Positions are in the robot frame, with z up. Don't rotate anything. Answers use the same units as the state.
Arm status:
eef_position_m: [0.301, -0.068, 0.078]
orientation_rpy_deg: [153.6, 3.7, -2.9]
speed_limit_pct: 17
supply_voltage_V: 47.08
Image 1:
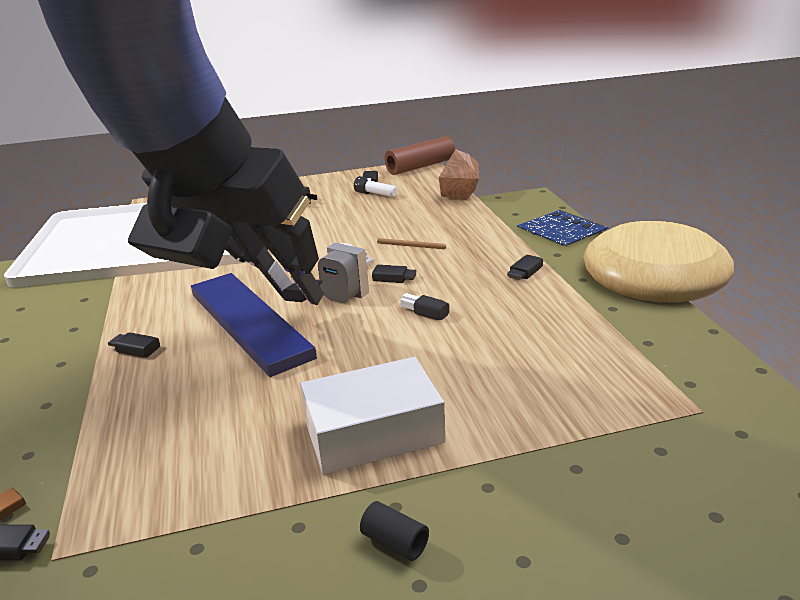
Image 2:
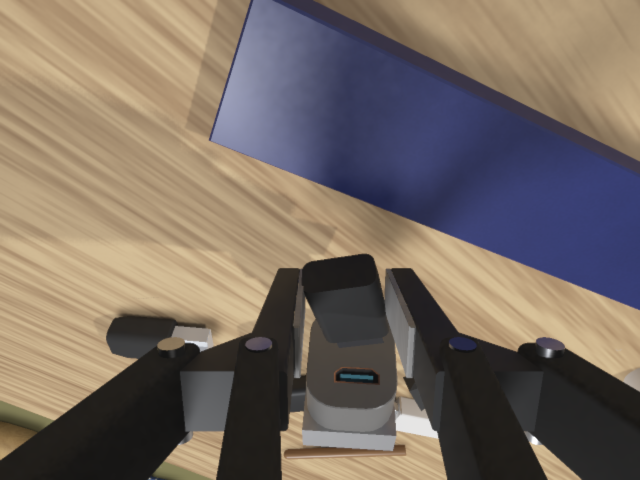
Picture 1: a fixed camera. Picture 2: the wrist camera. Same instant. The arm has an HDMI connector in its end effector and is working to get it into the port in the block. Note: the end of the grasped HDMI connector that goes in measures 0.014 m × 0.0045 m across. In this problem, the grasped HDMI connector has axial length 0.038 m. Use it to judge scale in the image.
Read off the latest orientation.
[153.6, 3.7, -2.9]
